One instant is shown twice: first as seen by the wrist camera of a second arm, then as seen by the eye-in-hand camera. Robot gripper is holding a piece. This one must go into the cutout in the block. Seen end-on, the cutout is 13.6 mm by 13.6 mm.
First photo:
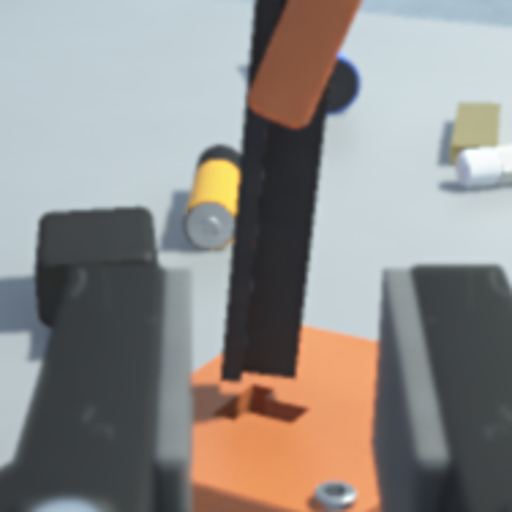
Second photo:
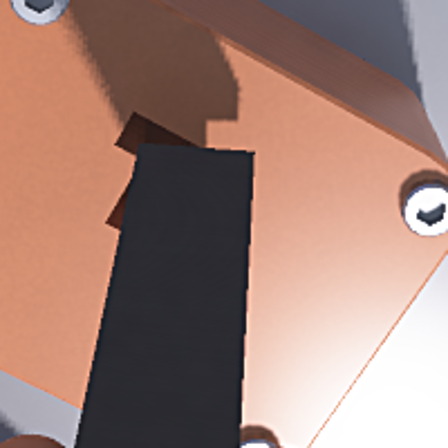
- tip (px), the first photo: (260,368)
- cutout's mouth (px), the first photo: (266,407)
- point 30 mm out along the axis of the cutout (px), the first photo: (262,242)
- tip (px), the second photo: (193,197)
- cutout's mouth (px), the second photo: (157,188)
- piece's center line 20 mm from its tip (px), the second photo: (181,293)
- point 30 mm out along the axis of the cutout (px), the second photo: (148,303)
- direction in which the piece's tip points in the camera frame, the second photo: [0.08, -0.51, 0.85]
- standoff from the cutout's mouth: 5.4 mm
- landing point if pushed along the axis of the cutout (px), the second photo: (194,179)
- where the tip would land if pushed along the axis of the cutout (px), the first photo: (260,396)
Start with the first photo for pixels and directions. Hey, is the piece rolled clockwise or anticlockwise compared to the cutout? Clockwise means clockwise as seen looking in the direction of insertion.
anticlockwise
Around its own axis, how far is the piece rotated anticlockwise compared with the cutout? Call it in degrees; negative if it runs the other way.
26
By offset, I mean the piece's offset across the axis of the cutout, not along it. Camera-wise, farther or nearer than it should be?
Farther
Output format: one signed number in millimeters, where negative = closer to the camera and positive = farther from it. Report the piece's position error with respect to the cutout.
4.3
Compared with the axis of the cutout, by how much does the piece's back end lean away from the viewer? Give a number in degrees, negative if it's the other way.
-4
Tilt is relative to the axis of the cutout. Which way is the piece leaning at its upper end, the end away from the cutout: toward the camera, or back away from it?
Toward the camera
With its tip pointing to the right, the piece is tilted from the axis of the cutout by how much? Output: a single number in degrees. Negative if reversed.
-7
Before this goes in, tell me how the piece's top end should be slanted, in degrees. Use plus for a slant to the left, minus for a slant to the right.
+7°
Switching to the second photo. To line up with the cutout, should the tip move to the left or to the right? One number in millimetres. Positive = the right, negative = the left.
-4.2
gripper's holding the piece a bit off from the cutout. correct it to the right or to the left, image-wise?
to the left
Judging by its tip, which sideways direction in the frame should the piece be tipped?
Left
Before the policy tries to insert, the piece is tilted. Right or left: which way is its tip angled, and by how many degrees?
Right, 3 degrees
